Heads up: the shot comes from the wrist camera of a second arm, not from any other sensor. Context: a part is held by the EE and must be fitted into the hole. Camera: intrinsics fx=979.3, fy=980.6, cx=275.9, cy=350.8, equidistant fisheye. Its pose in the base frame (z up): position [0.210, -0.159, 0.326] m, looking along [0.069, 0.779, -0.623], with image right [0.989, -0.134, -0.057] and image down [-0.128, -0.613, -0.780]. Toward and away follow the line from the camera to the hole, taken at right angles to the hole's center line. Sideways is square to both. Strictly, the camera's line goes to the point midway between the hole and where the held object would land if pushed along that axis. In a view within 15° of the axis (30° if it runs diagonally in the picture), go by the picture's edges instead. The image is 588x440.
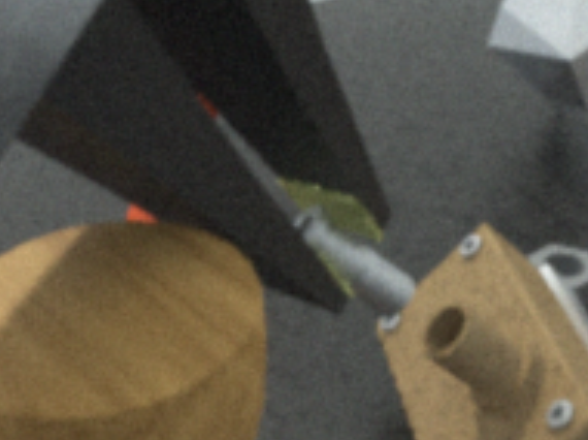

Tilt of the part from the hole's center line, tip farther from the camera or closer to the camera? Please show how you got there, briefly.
Tip at [399, 298]
20 mm back along its center line: [314, 238]
If it were straight, that would be at [321, 241]
The difference has a component of 8.3 px farther from the camera
At about 2.69 px/mm, that's 8.3 / 2.69 = 3.1 mm
Its tail end leans asin(3.1 / 20) = 9° that way, so its tip points closer to the camera
Answer: closer

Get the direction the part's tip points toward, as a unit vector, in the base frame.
[0.74, -0.14, -0.66]

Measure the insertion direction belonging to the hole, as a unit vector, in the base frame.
[0.70, 0.00, -0.71]
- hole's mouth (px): [444, 329]
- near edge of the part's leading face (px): [407, 304]
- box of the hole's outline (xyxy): [424, 305, 465, 352]
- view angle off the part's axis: 65 degrees
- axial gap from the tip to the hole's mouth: 10.9 mm
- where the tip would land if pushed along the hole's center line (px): [438, 327]
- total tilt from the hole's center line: 9 degrees
